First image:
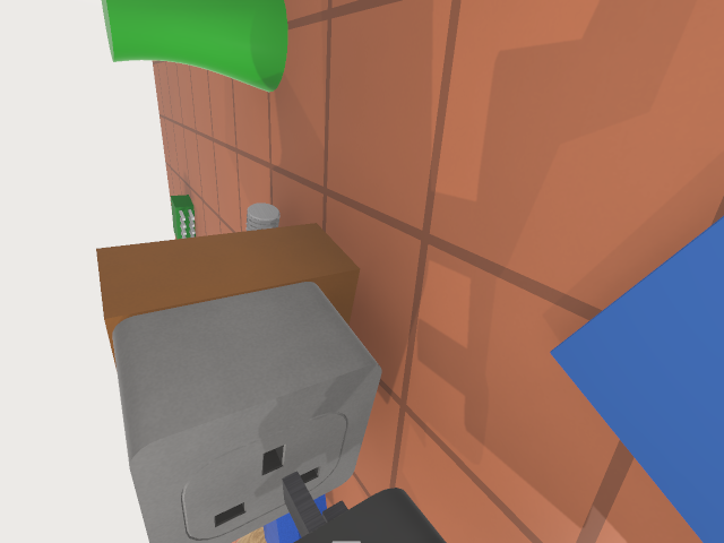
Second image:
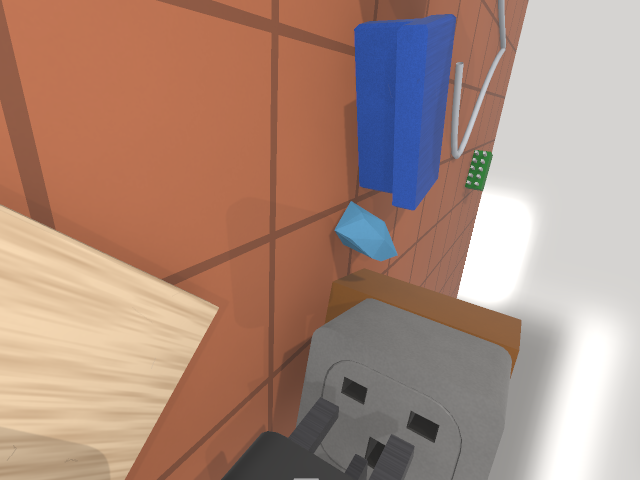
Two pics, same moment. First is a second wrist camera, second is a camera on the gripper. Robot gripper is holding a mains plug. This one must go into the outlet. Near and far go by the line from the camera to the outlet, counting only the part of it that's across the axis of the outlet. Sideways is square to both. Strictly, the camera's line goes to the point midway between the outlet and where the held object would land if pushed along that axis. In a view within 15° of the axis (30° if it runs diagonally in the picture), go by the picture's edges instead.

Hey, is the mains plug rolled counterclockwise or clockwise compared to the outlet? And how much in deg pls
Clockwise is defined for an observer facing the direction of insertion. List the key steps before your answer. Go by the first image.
Across its tip, its midline runs from (236, 537) to (341, 479)
Matched to the outlet, that would run from (235, 535) to (341, 481)
So it's rolled about 3° counterclockwise
Answer: counterclockwise, 3 degrees
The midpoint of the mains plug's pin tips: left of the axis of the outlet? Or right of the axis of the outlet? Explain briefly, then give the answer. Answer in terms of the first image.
Tip at (292, 506), outlet at (272, 476)
Gap along the axis ≈ 9.0 mm
Pushed straight in, it lands at (279, 474)
Its miss has a component of 6.7 px right
Scale that way ≈ 4.09 px/mm
Offset = 6.7 / 4.09 = 1.6 mm
Answer: right
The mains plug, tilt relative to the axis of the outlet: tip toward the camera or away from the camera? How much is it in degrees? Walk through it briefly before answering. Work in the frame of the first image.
If it were straight, the mains plug would be seen about 68° from end-on
It's seen about 55° from end-on
Its rear end leans 68 - 55 = 13° toward the camera, so its tip points away from the camera
Answer: away, 13 degrees
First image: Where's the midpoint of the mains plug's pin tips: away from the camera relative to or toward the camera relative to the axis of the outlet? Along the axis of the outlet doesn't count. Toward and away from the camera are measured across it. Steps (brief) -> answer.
The first image: tip at (292, 506), outlet at (272, 476)
The second image: tip at (362, 447), outlet at (380, 434)
Let g be the gap along the axis, d the offset away from the first image's camera, and s the offset to the right in the first image
s ≈ 1.6 mm
In the first image it looks 8.6 mm out along the axis: 0.9 g + 0.43 d = 8.6
In the second image it looks 5.8 mm out along the axis: 0.65 g - 0.67 d + 0.36 s = 5.8
Solving: g = 9.1 mm, d = 1.0 mm
Answer: away
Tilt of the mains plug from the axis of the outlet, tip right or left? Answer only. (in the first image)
left
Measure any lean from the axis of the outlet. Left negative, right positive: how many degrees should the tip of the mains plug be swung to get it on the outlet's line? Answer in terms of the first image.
3°
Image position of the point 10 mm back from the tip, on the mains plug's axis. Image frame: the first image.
(309, 540)
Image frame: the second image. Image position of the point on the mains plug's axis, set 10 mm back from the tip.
(346, 477)
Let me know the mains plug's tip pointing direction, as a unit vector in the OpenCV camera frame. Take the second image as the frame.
[0.54, -0.32, 0.78]
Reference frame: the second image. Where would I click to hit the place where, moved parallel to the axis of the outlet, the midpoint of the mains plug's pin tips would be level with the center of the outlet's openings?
(375, 429)
